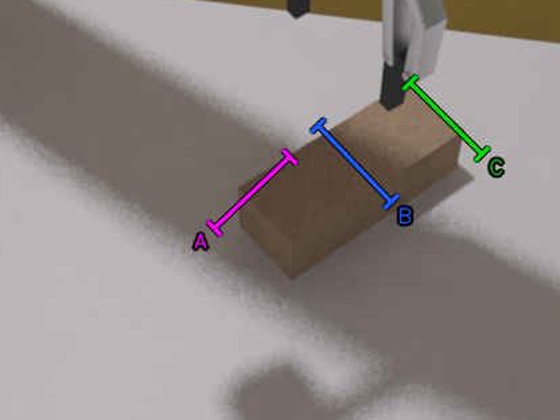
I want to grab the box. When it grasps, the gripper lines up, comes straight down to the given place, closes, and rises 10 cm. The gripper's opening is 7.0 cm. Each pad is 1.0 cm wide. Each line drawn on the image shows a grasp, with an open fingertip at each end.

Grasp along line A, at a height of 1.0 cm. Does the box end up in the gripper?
No
